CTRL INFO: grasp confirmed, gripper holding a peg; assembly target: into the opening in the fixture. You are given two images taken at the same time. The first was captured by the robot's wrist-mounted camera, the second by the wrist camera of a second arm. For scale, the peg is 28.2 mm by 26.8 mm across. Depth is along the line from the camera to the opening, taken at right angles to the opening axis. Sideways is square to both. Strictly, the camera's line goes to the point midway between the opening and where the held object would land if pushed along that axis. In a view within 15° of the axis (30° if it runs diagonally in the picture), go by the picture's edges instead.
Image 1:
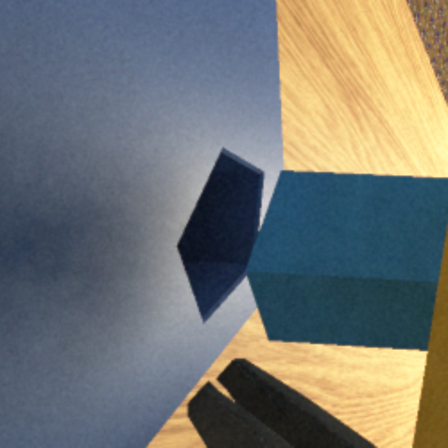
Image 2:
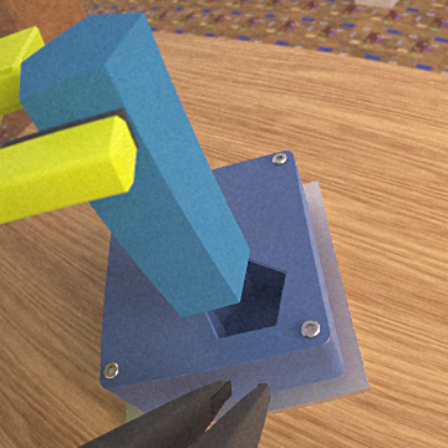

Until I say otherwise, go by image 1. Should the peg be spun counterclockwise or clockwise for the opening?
Clockwise
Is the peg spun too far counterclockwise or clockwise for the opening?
Counterclockwise
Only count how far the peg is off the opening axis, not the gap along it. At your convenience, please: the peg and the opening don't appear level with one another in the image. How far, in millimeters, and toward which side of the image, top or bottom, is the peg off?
Toward the bottom, 3 mm
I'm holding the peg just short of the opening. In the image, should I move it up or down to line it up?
up
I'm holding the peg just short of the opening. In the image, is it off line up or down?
down
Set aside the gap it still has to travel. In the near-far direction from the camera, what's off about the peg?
It's too near the camera.
